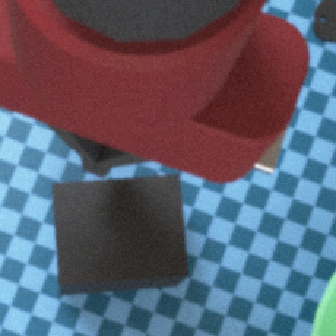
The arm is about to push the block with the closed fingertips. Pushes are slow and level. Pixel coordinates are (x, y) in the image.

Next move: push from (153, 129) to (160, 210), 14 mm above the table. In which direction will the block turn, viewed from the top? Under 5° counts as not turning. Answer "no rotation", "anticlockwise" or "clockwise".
clockwise
